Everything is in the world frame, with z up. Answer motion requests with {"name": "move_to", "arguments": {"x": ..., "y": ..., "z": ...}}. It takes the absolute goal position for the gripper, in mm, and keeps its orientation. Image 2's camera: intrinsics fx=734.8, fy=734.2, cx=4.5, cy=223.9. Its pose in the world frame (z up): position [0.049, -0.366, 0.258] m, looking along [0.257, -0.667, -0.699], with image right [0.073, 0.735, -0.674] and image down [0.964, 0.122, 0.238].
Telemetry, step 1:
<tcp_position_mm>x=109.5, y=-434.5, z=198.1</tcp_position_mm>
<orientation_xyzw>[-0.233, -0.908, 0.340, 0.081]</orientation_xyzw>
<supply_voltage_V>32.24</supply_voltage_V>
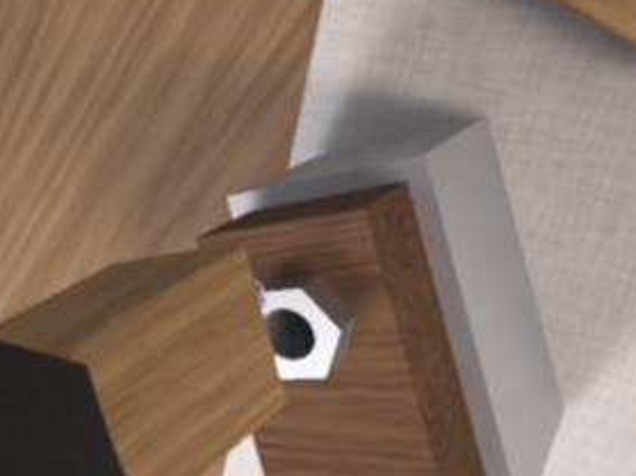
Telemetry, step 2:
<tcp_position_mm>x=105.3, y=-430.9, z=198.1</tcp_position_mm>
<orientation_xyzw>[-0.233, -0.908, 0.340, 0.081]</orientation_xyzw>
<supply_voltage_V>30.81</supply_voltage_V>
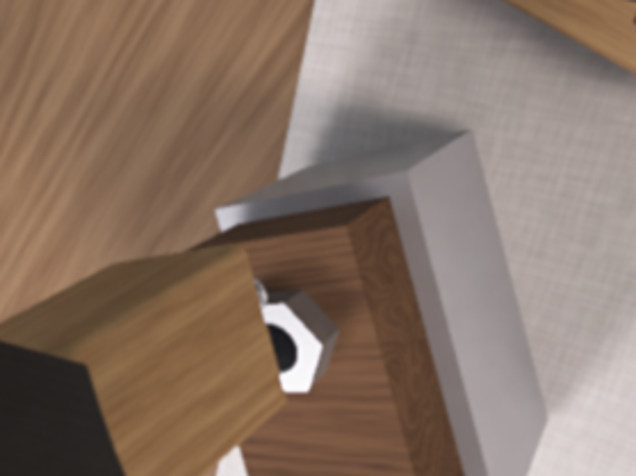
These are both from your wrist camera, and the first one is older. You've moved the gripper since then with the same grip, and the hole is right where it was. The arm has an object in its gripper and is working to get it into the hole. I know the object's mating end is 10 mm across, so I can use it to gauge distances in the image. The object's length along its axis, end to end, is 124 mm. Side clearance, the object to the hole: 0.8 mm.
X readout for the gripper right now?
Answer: 105.3 mm
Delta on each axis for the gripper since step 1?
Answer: x=-4.2, y=3.6, z=0.0
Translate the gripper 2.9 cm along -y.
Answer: {"name": "move_to", "arguments": {"x": 105.3, "y": -459.9, "z": 198.1}}
